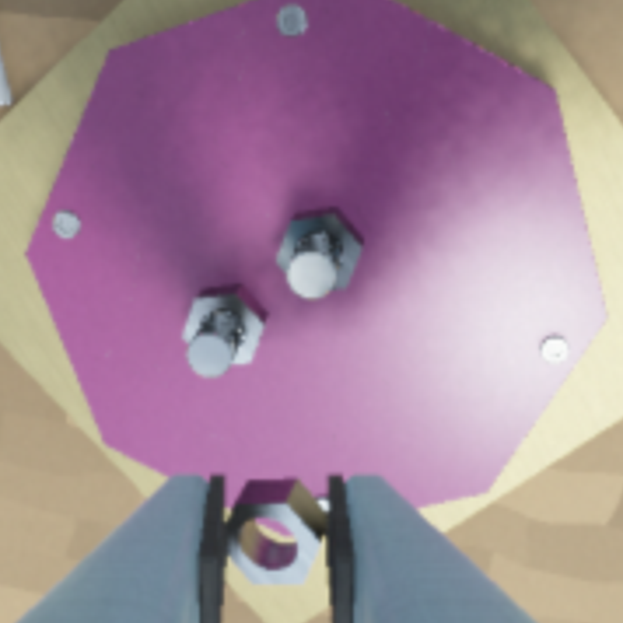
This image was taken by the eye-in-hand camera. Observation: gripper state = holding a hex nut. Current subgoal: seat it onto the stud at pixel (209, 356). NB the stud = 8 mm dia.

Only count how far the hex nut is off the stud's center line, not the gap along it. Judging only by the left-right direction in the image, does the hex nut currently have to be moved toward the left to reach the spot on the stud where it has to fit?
Yes
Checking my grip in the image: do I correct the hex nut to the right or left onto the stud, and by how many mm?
Left, 19 mm
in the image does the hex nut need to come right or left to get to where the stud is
left
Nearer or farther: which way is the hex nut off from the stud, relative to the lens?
Farther
